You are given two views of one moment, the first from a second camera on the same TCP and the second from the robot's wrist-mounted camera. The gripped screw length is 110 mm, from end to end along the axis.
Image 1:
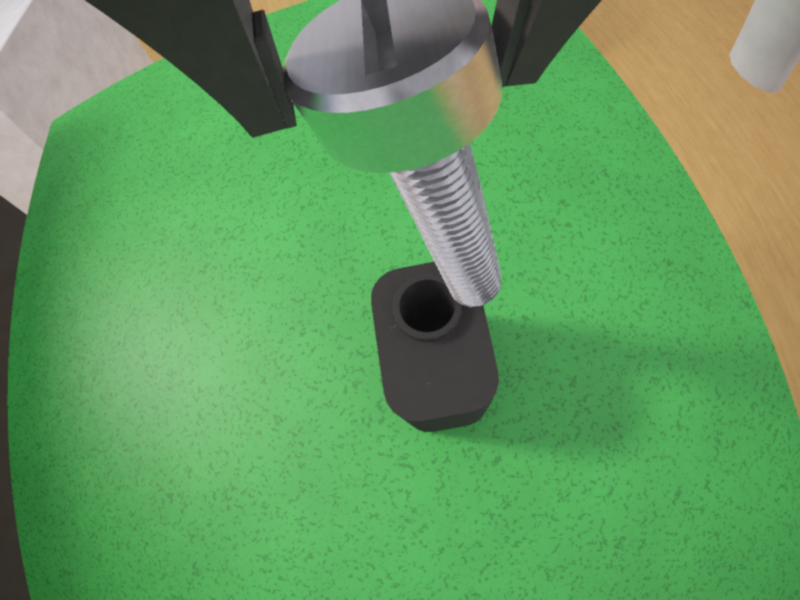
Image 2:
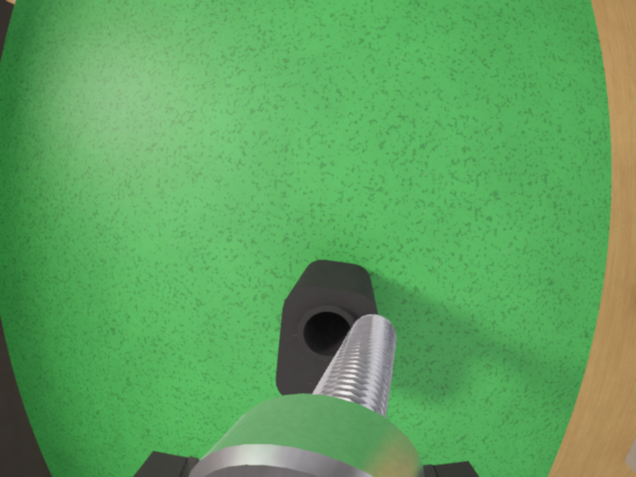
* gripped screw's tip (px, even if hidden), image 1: (475, 283)
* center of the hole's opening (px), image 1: (427, 305)
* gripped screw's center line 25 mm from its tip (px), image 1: (464, 251)
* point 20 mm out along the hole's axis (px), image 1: (422, 285)
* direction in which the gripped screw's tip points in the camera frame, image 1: [0.28, 0.36, 0.89]
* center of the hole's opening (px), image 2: (327, 334)
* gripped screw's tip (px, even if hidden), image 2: (373, 335)
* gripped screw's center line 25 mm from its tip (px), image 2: (366, 357)
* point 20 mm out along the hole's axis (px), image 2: (323, 353)
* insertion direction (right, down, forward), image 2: [0.09, -0.12, 0.99]
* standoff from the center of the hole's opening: 3.9 mm
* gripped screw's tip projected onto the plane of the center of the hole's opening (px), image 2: (372, 332)
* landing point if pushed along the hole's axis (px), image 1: (475, 286)
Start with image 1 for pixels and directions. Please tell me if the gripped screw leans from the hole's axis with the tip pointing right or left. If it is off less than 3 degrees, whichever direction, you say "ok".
right
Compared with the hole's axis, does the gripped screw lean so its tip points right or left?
right
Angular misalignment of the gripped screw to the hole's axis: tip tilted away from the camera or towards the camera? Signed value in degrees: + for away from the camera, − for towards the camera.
-2
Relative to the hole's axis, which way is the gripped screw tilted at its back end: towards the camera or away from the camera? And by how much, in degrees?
2 degrees away
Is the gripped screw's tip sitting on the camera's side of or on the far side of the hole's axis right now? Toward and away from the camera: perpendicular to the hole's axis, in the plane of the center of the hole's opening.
far side
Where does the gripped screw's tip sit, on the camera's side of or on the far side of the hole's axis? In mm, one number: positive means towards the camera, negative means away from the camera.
-6.3
